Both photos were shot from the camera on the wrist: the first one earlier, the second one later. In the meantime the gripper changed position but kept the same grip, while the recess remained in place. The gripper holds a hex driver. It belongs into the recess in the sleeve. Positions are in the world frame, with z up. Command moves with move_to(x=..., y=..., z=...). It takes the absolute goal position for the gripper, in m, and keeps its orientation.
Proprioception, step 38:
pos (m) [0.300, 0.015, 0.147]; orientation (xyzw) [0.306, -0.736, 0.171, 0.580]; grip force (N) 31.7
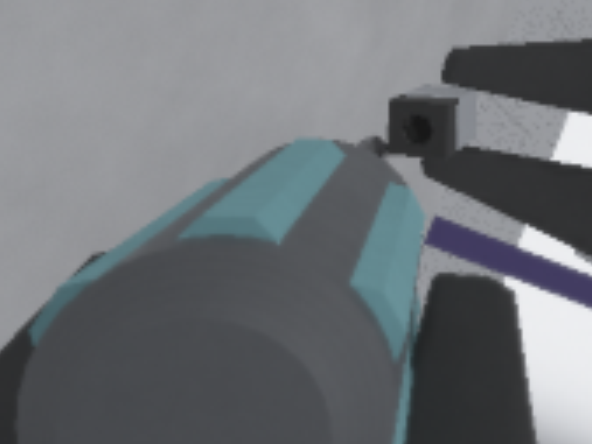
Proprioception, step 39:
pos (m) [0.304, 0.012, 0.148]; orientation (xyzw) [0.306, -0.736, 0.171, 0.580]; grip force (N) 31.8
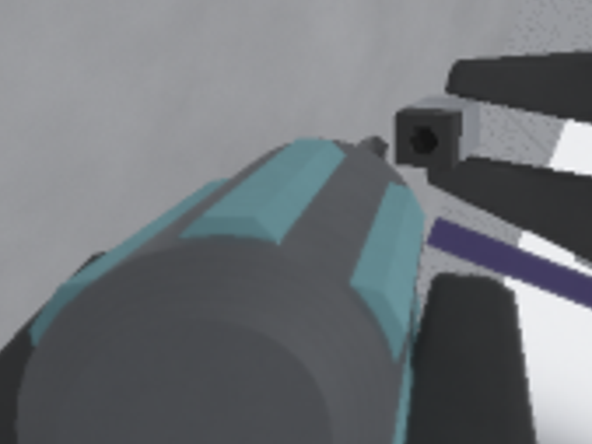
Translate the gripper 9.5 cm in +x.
move_to(x=0.399, y=0.012, z=0.148)
